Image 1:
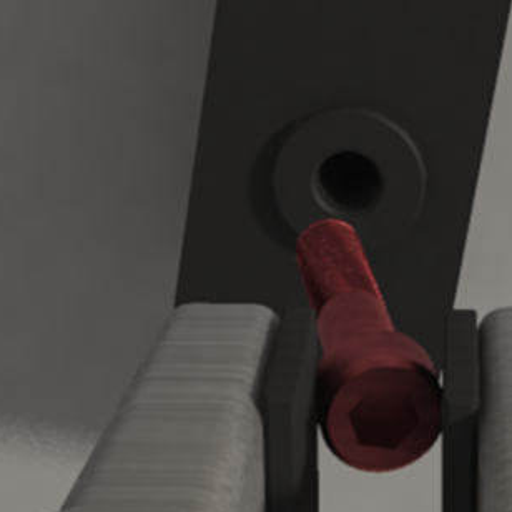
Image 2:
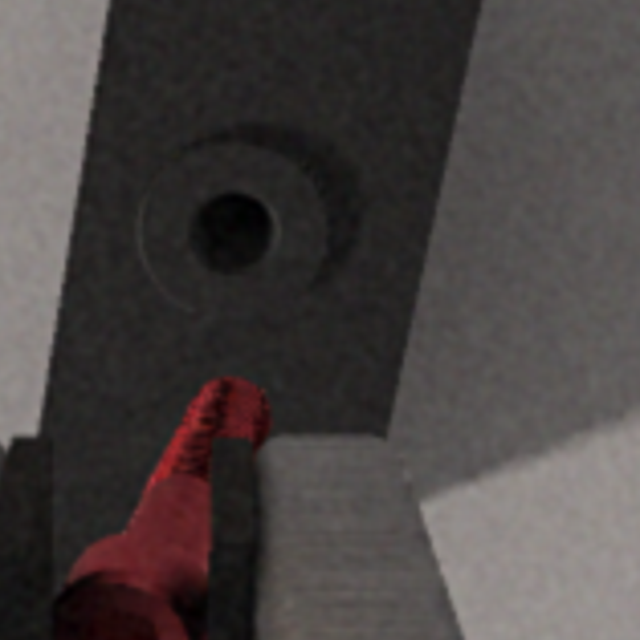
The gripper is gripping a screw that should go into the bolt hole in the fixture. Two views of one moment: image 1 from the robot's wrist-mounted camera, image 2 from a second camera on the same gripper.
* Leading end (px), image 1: (327, 248)
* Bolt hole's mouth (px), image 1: (347, 183)
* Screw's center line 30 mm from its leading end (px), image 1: (377, 396)
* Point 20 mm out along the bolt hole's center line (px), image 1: (332, 253)
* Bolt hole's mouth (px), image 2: (234, 232)
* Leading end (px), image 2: (233, 412)
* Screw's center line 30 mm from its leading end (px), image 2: (135, 615)
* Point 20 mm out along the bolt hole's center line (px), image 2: (236, 318)
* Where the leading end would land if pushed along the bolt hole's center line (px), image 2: (230, 275)
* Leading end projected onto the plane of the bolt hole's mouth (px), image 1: (350, 148)

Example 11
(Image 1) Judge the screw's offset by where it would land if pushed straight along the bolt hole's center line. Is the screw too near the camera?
Yes

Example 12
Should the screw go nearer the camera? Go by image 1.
No

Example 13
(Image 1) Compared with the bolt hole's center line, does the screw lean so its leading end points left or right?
Left

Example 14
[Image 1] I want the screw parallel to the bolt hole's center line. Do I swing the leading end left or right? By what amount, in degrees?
Right, 11 deg

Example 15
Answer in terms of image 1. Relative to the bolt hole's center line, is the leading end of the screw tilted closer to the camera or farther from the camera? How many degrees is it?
Farther, 3 deg

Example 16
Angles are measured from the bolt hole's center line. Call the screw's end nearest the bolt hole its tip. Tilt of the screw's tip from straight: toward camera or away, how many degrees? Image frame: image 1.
Away, 3°

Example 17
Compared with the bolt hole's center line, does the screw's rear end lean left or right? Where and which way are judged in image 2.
Left

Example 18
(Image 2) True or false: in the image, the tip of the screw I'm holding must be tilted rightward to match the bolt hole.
False
